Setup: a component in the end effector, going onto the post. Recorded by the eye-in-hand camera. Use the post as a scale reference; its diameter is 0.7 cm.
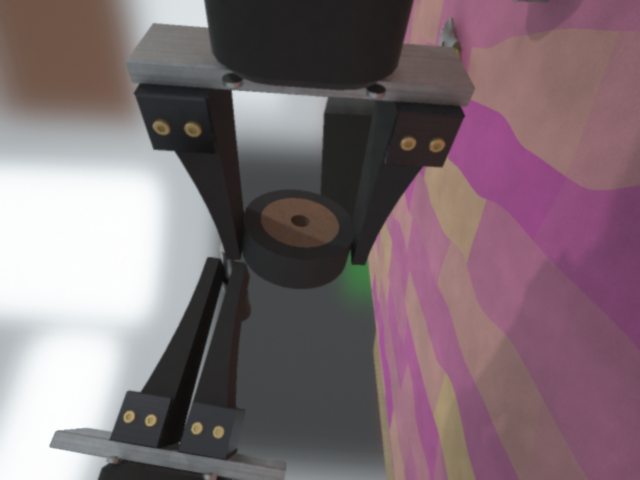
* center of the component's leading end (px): (295, 250)
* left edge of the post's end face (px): (219, 247)
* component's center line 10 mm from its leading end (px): (298, 233)
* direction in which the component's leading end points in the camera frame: [-0.17, 0.75, 0.64]
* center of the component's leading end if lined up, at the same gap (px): (226, 240)
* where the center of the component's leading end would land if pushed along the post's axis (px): (295, 257)
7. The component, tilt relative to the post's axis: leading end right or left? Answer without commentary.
left
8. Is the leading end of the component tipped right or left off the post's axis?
left
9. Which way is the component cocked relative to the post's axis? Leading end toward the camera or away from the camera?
toward
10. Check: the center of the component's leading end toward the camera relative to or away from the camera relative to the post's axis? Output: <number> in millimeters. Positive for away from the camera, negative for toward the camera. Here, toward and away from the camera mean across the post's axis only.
-9.3
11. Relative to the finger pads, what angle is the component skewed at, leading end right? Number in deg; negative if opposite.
-5.4
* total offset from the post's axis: 31.8 mm
